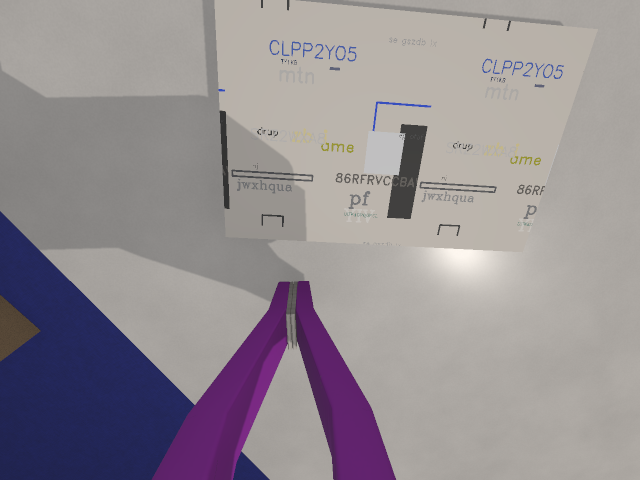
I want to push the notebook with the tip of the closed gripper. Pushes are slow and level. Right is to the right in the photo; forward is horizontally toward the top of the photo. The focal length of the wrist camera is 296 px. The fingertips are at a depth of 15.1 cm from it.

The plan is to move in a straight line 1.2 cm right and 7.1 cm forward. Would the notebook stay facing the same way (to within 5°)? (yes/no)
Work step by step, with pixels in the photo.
The push goes from [294, 296] to [317, 153].
In the photo, it goes mostly up.
The center of mass is at [389, 142].
The push's line passes left of the center of mass.
Pushing up, left of the center of mass, turns it clockwise.
Answer: no
